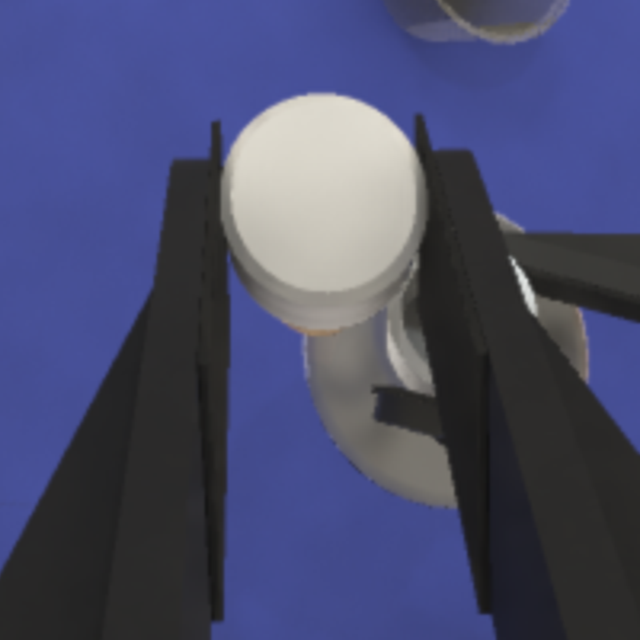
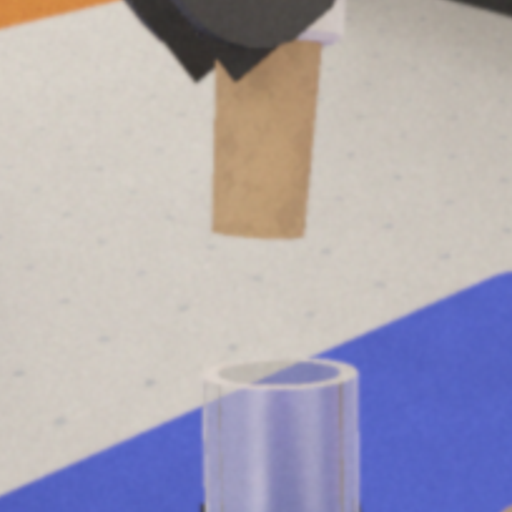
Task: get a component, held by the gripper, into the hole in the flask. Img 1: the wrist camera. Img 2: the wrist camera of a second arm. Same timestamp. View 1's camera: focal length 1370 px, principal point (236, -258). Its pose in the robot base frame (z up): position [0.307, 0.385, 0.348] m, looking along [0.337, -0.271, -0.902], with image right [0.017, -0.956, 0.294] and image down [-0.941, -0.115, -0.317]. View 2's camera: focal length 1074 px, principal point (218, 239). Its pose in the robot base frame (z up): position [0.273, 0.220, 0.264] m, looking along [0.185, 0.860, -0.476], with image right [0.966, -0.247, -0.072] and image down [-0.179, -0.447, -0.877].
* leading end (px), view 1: (317, 278)
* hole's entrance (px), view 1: (461, 312)
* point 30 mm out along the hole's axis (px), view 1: (477, 280)
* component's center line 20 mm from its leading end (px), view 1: (320, 236)
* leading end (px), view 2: (257, 233)
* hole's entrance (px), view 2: (279, 372)
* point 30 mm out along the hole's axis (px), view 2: (273, 92)
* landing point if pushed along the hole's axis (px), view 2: (260, 346)
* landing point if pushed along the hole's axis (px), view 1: (323, 292)

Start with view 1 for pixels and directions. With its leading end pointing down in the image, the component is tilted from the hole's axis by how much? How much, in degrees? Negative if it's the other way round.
3.9

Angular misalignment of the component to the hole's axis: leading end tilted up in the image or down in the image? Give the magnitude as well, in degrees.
3.9° down

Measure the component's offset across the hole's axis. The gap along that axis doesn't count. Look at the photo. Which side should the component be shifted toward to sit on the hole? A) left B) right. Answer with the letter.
B

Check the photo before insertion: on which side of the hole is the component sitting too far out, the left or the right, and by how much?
The left, 16 mm

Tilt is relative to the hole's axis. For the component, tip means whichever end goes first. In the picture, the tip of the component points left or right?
left

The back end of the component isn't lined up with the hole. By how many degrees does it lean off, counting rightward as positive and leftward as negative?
+3.3°

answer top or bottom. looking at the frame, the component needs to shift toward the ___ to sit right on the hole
bottom

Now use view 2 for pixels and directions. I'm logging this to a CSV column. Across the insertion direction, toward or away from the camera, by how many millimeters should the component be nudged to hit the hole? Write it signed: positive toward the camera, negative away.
16

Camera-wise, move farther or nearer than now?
Nearer
